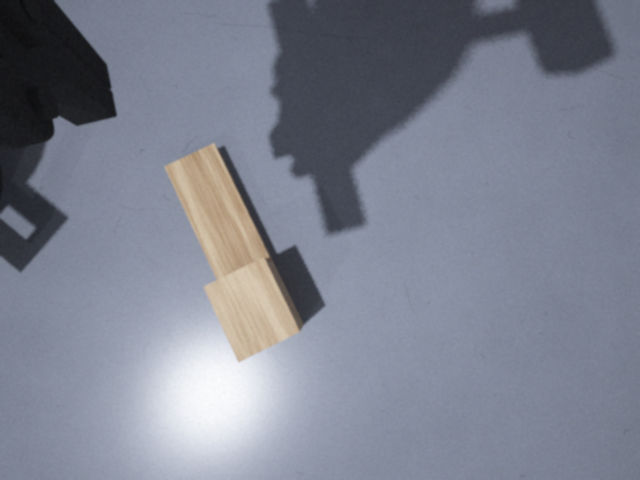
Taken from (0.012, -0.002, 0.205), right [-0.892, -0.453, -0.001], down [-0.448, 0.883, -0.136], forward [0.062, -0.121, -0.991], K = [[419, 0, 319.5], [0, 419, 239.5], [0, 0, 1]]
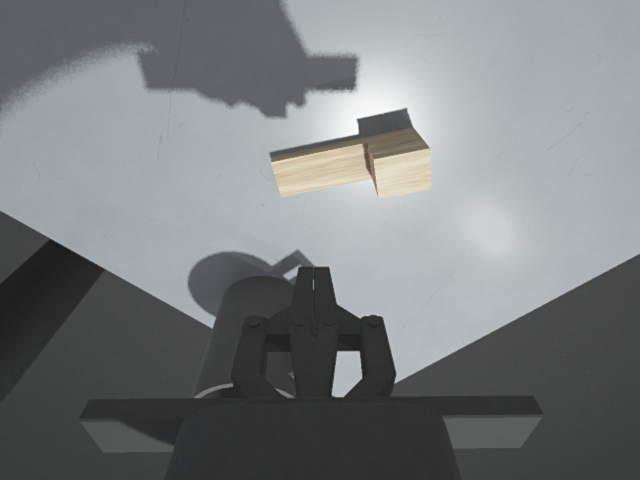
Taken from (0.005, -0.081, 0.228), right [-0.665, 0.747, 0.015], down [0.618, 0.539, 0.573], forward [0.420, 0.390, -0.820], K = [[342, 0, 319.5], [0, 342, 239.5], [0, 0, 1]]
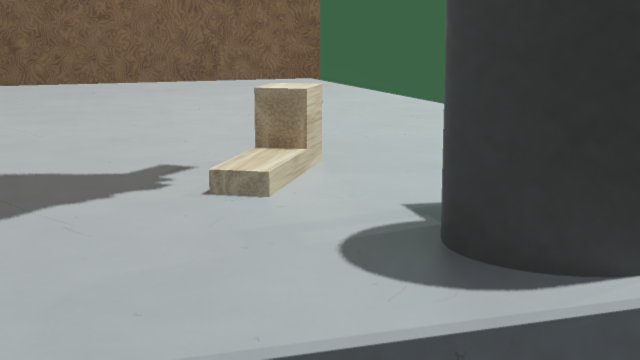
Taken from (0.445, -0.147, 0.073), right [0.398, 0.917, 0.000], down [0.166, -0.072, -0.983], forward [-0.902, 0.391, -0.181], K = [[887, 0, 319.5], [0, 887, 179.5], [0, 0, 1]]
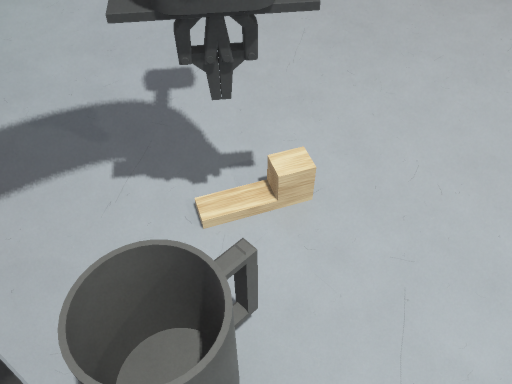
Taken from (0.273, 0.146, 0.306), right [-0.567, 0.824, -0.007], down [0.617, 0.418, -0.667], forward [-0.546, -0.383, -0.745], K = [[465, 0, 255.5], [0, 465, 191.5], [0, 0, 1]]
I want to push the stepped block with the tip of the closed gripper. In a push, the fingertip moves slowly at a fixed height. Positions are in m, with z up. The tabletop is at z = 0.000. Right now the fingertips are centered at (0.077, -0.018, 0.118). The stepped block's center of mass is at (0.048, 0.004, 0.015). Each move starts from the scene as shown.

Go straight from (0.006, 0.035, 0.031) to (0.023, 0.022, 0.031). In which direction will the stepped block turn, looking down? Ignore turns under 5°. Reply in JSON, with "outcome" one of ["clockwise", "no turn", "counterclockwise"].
{"outcome": "no turn"}

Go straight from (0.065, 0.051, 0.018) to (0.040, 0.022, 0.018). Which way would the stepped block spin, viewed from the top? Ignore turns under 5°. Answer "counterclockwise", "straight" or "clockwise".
counterclockwise

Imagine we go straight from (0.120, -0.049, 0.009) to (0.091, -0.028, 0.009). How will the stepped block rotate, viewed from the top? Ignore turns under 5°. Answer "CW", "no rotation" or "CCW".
no rotation

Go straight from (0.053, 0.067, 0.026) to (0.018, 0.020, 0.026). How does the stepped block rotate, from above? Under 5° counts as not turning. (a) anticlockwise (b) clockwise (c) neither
a

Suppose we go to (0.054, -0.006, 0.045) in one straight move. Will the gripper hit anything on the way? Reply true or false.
false

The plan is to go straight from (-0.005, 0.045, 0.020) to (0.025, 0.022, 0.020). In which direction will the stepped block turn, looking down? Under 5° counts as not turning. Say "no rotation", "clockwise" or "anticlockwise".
no rotation

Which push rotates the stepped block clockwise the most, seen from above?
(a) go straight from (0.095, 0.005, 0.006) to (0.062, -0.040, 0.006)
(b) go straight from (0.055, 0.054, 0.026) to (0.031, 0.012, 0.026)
(a)

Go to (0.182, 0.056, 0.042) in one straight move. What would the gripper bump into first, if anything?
The mug

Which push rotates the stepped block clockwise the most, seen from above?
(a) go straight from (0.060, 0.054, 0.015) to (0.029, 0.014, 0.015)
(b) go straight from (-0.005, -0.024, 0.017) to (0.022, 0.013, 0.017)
(b)

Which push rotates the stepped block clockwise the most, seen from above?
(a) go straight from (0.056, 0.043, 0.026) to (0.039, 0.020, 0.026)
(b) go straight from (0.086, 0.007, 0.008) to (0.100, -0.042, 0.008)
(b)
